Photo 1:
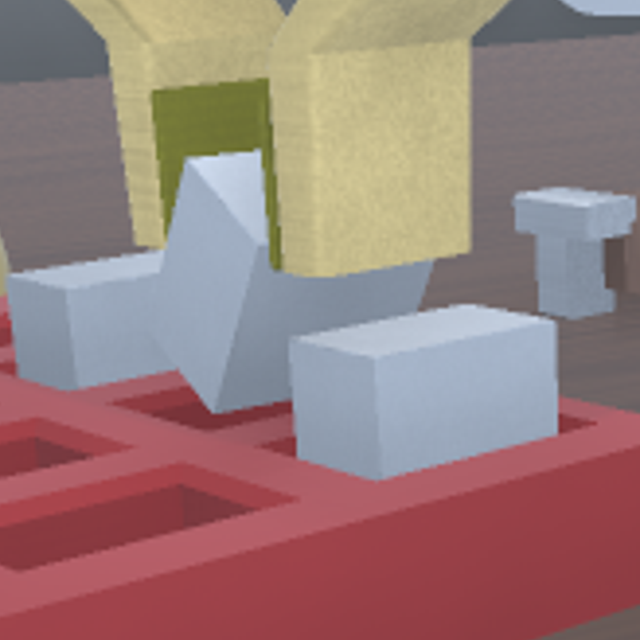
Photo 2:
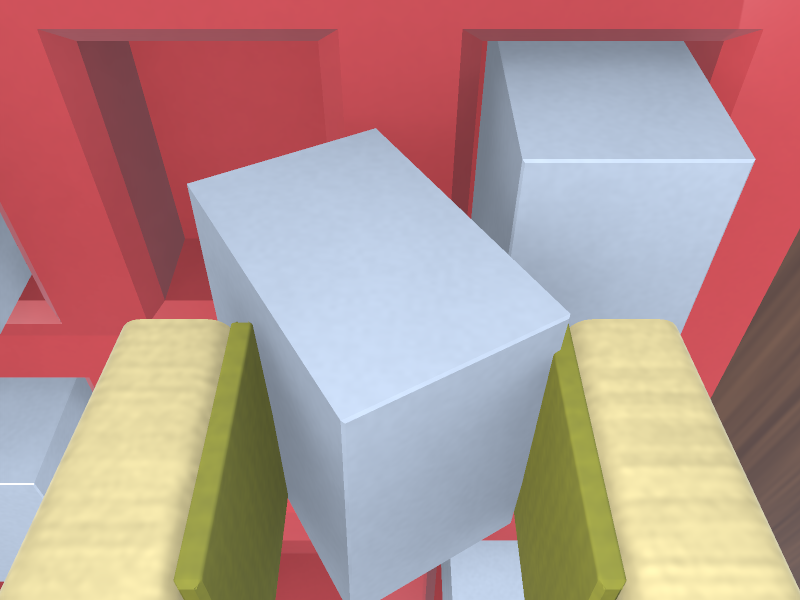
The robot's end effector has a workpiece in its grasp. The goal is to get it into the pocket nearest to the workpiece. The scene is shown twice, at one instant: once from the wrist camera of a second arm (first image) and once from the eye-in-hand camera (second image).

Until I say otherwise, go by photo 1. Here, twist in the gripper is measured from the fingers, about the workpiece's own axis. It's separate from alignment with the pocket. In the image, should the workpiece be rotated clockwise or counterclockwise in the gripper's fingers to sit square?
counterclockwise
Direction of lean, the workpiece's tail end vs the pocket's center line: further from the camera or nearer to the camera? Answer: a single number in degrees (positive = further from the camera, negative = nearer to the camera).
-27
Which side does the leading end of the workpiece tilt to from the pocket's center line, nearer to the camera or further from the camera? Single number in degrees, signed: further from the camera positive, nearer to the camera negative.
27
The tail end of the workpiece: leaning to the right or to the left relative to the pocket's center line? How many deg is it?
right, 17°
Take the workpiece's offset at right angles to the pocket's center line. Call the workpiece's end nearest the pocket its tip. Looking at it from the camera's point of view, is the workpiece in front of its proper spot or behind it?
front
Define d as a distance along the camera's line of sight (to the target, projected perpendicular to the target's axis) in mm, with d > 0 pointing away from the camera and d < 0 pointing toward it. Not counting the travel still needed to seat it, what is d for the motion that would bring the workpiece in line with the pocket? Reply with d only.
8
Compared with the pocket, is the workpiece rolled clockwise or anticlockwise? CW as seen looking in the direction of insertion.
clockwise
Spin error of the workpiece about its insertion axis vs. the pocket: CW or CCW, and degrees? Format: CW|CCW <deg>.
CW 2
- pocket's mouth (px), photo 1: (267, 392)
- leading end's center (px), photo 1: (272, 355)
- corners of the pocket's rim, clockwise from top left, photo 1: (125, 402), (317, 362), (406, 383), (211, 426)
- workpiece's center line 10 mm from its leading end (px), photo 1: (289, 295)
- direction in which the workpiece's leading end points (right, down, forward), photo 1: [-0.31, 0.64, 0.70]
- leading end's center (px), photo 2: (298, 277)
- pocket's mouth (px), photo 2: (226, 203)
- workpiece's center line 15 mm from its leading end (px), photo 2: (373, 381)
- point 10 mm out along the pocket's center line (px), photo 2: (207, 270)
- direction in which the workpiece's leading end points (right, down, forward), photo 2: [-0.52, -0.62, 0.59]
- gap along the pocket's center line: 7 mm
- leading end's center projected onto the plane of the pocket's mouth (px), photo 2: (304, 232)
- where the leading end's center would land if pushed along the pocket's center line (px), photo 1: (276, 406)
